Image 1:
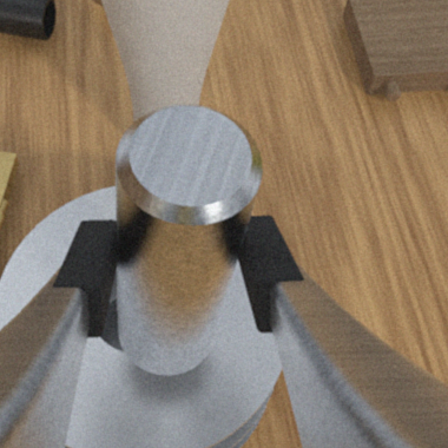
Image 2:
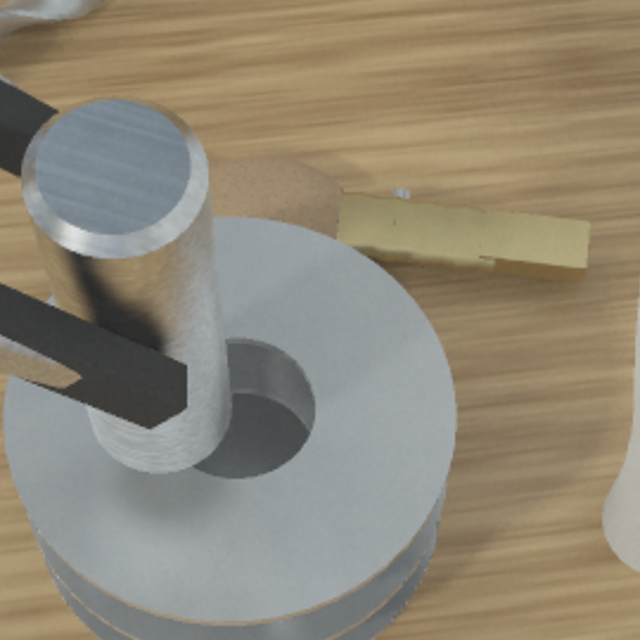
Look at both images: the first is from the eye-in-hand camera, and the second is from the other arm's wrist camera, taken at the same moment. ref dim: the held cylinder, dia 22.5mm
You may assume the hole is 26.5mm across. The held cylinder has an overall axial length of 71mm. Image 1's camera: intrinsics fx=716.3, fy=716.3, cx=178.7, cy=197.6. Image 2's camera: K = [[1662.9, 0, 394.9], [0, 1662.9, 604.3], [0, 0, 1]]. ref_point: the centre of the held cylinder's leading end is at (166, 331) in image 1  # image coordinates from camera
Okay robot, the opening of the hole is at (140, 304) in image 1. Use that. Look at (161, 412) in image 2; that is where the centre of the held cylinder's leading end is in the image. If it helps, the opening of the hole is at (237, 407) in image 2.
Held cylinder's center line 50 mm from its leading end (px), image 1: (180, 224)
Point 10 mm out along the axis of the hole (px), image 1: (139, 287)
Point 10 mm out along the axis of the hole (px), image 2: (234, 378)
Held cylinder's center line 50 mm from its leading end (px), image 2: (130, 255)
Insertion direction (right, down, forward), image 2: [-0.05, 0.35, 0.93]
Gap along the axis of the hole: 10.9 mm
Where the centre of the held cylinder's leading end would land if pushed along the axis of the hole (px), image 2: (167, 442)
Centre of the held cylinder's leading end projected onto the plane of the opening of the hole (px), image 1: (166, 347)
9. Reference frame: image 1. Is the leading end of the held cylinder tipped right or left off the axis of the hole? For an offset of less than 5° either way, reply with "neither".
neither
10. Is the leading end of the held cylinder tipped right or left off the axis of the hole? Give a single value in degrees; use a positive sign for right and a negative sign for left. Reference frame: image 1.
-3
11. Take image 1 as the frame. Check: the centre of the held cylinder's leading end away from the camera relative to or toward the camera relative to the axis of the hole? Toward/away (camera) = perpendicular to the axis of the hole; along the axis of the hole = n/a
Toward
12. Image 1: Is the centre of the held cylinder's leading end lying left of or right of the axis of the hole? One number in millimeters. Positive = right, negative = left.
5.9
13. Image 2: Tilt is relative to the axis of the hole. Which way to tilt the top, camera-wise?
Away from the camera.
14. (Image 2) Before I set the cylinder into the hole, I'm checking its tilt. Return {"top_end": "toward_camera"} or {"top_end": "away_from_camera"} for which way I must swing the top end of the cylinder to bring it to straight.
{"top_end": "away_from_camera"}
